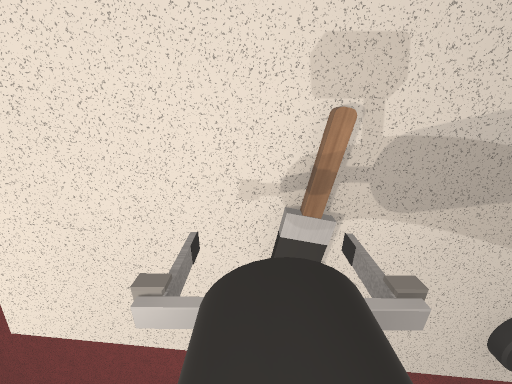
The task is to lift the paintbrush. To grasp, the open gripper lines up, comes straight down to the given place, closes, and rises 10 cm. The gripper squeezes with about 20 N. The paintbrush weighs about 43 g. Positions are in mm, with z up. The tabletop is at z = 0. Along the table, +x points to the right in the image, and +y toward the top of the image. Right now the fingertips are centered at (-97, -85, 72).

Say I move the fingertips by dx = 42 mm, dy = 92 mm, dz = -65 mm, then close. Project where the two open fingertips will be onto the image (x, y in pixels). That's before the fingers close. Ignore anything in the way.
(263, 88) and (382, 90)

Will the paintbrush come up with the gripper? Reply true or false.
false

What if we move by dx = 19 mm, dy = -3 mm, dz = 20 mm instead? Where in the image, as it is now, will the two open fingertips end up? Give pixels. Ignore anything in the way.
(224, 266) and (389, 267)

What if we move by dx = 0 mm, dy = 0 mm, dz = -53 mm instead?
(214, 205) and (319, 206)

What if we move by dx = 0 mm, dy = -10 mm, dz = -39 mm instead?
(212, 223) and (322, 224)

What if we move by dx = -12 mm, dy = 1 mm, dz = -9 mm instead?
(184, 230) and (320, 232)
